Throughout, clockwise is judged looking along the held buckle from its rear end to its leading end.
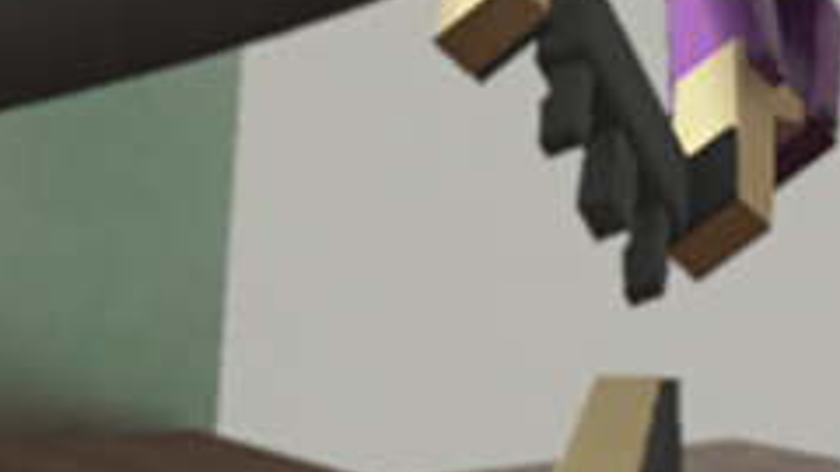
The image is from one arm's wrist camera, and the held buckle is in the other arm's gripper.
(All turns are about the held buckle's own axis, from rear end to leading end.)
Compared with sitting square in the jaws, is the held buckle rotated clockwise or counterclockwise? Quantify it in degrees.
Counterclockwise, 18°

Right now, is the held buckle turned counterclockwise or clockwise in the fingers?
Counterclockwise
